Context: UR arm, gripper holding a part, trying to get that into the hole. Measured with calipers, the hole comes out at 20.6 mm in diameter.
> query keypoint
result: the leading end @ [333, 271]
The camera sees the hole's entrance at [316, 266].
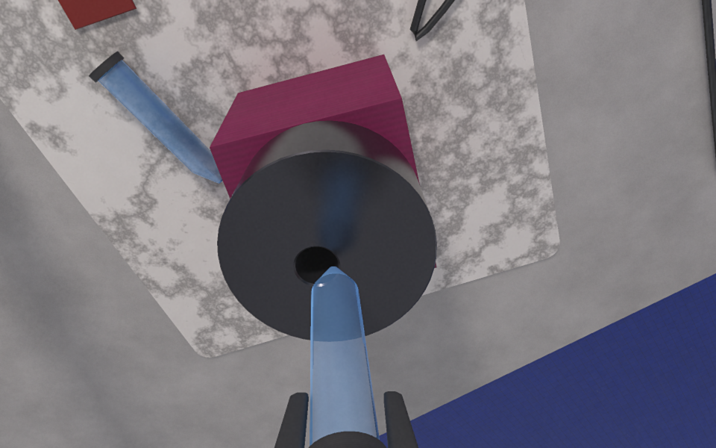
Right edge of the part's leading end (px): [339, 271]
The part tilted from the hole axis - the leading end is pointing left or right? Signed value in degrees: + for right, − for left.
-3
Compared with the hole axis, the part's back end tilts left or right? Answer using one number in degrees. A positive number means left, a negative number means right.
-3
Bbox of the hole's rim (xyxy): [295, 247, 338, 284]
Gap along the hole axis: 8.3 mm
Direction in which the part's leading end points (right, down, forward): [-0.08, -0.45, 0.89]
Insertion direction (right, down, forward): [-0.03, -0.45, 0.89]
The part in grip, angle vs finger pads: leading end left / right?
Left
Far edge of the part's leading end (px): [333, 275]
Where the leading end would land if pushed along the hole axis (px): [333, 261]
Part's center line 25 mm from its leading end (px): [335, 303]
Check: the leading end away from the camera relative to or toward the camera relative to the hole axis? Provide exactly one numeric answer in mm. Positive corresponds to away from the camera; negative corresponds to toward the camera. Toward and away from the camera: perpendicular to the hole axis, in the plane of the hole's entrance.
-3.3
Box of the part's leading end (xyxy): [328, 266, 338, 275]
